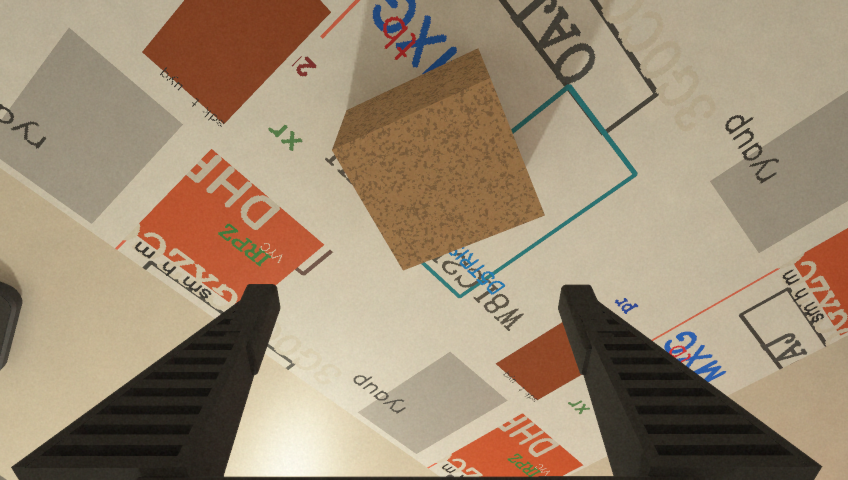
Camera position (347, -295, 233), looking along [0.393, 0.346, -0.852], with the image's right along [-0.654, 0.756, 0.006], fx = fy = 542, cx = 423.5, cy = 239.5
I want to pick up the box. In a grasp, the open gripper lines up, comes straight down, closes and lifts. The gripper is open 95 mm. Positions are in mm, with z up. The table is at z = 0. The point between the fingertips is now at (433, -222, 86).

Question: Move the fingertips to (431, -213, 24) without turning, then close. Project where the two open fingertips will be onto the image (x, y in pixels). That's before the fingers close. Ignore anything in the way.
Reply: (330, 217) and (545, 218)

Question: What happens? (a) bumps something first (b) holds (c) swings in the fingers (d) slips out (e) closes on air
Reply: d
